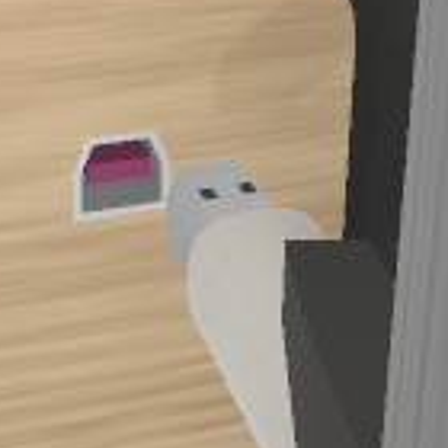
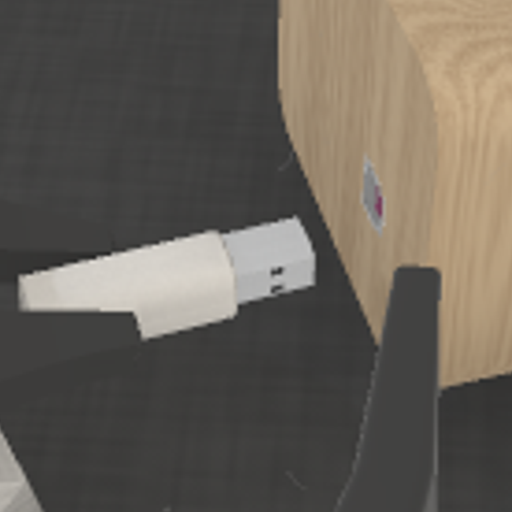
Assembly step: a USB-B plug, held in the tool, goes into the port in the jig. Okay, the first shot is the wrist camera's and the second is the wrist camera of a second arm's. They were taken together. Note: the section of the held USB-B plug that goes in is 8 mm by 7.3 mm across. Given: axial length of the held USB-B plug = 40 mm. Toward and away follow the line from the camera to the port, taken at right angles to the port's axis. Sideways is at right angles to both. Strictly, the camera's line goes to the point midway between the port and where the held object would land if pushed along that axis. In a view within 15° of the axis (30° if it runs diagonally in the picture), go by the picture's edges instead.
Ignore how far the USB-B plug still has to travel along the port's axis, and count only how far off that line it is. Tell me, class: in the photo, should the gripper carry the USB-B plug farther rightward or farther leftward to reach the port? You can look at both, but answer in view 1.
It should carry it farther leftward.

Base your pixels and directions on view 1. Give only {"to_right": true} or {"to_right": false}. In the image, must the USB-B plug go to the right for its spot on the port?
{"to_right": false}

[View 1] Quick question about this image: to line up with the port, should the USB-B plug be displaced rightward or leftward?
It should be displaced leftward.

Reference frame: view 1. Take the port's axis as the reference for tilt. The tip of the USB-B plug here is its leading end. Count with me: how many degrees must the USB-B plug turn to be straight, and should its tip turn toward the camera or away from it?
3 degrees, toward the camera.
